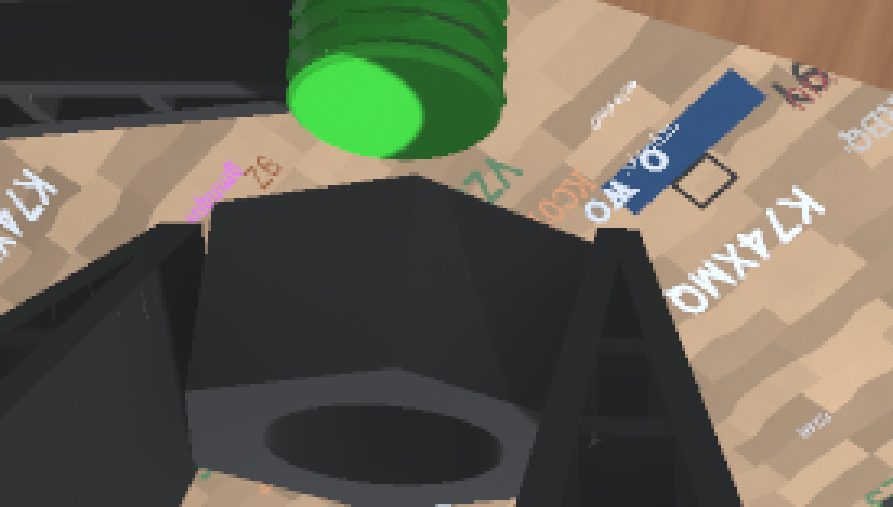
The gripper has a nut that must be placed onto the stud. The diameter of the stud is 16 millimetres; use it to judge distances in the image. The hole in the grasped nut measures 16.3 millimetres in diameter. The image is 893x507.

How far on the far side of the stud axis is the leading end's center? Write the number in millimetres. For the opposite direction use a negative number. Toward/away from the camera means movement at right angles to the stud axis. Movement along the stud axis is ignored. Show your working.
Leading end at (402, 265), stud at (395, 111)
Gap along the axis ≈ 11.3 mm
Pushed straight on, it lands at (409, 128)
Its miss has a component of 16.5 px to the far side
Scale that way ≈ 6.94 px/mm
Offset = 16.5 / 6.94 = 2.4 mm
So: +2.4
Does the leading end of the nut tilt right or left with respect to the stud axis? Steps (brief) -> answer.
Leading end at (402, 265)
10 mm back along its center line: (389, 397)
If it were straight, that would be at (395, 396)
The difference has a component of 5.6 px left
At about 14.81 px/mm, that's 5.6 / 14.81 = 0.4 mm
Its rear end leans asin(0.4 / 10) = 2° that way, so its leading end points right
So: right
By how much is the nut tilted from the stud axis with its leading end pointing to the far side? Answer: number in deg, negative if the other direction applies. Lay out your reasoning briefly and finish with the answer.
If it were straight, the nut would be seen about 64° from end-on
It's seen about 66° from end-on
Its rear end leans 66 - 64 = 2° to the far side, so its leading end points to the near side
So: -2
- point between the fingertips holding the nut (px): (405, 326)
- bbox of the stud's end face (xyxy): [293, 57, 496, 160]
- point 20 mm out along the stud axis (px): (380, 365)
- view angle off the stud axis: 59°
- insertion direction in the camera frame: [-0.04, -0.90, 0.44]
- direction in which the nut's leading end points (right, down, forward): [0.01, -0.91, 0.42]
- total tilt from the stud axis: 3°
